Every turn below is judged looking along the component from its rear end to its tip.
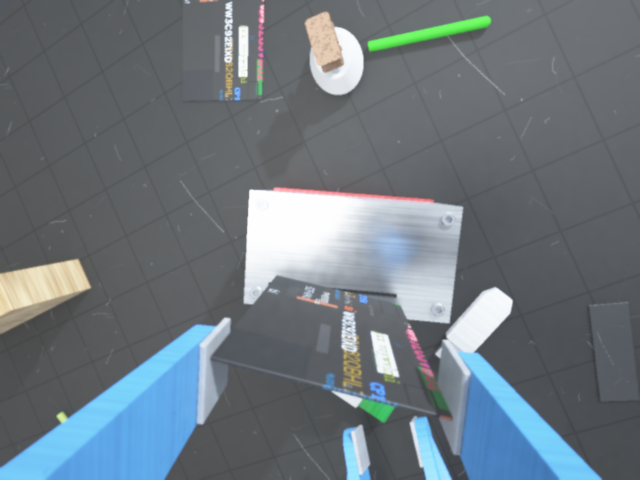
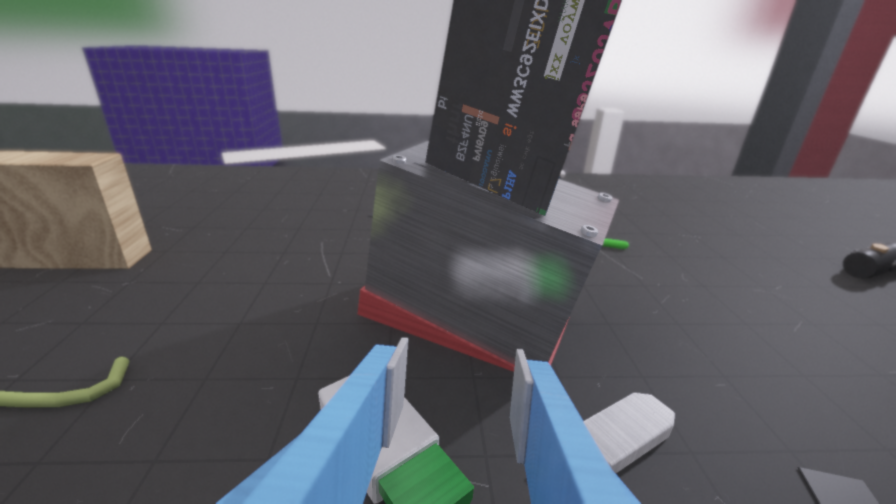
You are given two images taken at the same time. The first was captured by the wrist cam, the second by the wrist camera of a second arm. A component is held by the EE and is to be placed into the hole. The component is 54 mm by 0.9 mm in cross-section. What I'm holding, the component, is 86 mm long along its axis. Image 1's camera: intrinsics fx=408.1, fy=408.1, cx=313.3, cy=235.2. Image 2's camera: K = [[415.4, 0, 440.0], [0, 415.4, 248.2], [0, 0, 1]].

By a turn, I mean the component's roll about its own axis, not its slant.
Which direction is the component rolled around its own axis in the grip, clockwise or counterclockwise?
clockwise

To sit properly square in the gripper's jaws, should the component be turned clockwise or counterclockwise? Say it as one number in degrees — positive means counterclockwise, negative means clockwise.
8

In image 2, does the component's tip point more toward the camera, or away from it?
away
